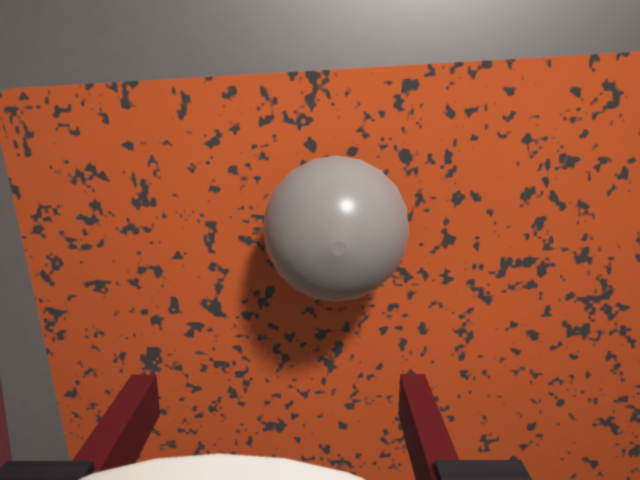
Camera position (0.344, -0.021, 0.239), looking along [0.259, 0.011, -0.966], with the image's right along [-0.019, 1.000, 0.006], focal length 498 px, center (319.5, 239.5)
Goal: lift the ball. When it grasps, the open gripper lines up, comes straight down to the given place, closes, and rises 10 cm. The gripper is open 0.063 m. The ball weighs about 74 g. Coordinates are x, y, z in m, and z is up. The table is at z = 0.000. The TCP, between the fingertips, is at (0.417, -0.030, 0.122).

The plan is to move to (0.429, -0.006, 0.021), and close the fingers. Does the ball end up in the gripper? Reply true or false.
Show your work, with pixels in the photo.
Open fingertips: (279, 294) and (414, 294)
Their height above the table: 0.021 m
Way in: clear.
The fingers overlap it by 0.022 m from their tips.
They only catch its edge, so the first finger pushes it aside.
Answer: false
